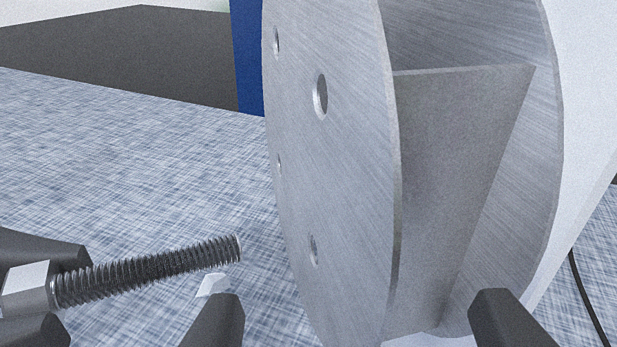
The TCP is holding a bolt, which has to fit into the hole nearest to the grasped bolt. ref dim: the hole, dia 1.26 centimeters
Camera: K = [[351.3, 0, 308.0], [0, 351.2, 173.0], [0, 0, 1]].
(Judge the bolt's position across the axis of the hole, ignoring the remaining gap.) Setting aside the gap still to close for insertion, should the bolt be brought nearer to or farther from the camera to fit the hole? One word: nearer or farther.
farther
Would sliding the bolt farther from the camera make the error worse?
No
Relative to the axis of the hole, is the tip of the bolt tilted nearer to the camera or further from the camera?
further
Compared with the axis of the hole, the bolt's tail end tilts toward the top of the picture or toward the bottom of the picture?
down
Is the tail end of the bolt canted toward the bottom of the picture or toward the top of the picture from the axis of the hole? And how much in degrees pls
4 deg down
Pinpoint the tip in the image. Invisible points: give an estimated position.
x=238, y=247
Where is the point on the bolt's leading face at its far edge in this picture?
x=236, y=248
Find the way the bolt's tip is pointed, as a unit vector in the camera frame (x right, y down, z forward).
[0.91, -0.16, 0.39]
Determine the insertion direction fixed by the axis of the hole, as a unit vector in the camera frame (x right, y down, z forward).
[0.96, -0.13, 0.24]
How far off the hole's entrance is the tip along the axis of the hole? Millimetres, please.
30 mm
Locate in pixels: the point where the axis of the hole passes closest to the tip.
x=240, y=263
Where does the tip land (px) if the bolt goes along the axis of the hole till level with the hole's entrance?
x=313, y=234
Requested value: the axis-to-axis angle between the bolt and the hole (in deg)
9
